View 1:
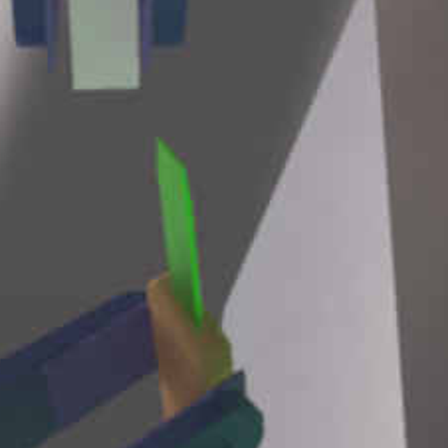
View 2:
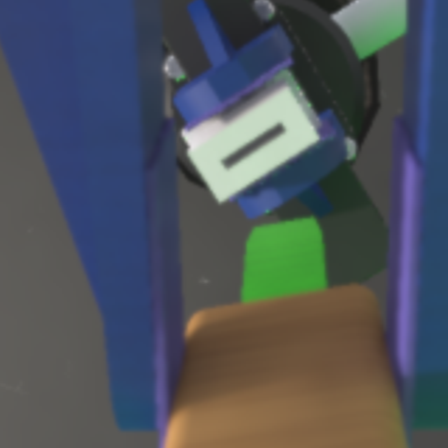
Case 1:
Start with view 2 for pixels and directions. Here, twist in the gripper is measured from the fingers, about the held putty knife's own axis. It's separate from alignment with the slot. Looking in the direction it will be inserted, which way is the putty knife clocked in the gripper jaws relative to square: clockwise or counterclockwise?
Counterclockwise
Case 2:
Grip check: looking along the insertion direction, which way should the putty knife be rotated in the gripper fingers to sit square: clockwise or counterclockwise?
Clockwise
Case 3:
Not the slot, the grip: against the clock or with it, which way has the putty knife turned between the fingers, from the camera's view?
against
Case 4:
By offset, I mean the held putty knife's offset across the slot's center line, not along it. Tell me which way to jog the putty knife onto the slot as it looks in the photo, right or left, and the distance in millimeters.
Left, 4.4 millimeters
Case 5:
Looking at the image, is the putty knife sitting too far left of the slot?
No
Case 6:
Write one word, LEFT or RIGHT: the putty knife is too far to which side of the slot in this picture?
RIGHT
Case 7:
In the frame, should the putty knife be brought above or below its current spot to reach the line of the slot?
Above
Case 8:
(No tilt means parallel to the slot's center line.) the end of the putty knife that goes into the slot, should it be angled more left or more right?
left
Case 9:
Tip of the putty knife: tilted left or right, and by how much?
Right by 2°
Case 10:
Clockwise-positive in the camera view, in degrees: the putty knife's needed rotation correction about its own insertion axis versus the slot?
-22°
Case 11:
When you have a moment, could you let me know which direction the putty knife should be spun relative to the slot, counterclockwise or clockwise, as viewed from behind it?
Counterclockwise
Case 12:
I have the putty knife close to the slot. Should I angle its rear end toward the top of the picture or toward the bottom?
Top
